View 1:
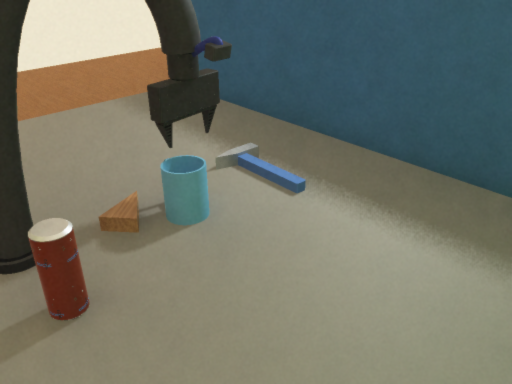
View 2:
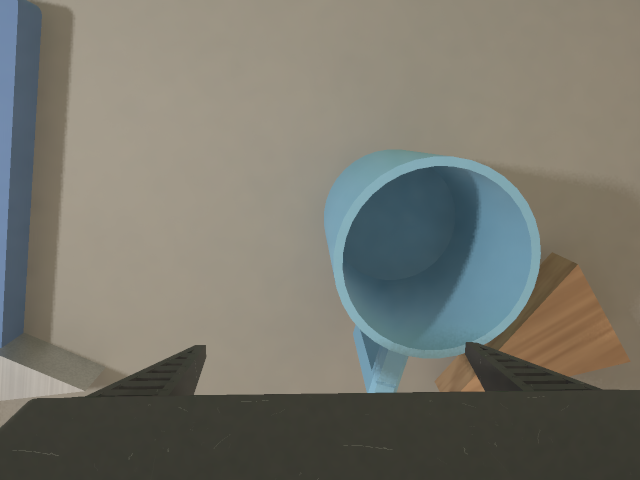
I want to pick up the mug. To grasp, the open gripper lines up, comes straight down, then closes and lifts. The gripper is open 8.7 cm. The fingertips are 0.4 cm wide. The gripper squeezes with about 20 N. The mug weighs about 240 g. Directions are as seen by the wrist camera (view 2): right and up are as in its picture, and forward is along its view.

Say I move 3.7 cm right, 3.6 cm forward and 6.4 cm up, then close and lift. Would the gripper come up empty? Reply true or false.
true

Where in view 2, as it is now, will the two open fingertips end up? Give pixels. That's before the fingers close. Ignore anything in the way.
[318, 174] and [529, 174]

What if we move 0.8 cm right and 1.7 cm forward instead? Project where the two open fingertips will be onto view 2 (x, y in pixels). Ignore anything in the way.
[237, 340] and [471, 337]

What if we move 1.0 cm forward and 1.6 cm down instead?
[212, 389] and [457, 386]

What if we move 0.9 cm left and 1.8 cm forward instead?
[193, 339] and [426, 337]

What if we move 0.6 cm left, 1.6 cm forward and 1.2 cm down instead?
[199, 372] and [435, 369]
